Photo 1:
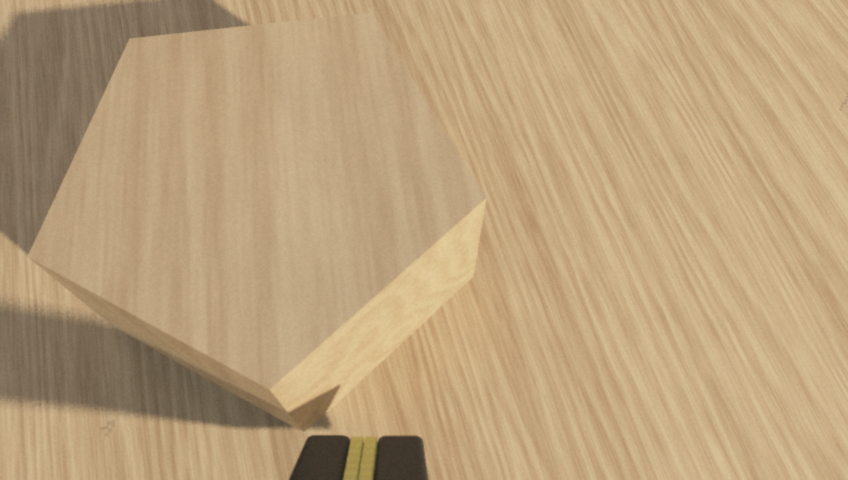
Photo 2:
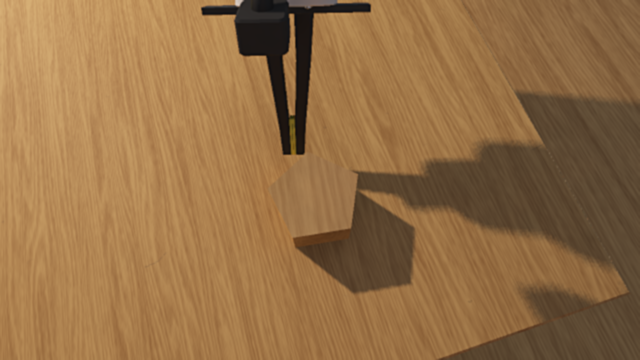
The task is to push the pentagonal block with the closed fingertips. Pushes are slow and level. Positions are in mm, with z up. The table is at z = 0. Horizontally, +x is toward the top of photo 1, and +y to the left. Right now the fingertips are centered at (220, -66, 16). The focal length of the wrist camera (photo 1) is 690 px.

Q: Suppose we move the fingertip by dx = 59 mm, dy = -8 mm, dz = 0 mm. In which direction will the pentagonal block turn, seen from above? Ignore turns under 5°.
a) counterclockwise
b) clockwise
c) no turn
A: a
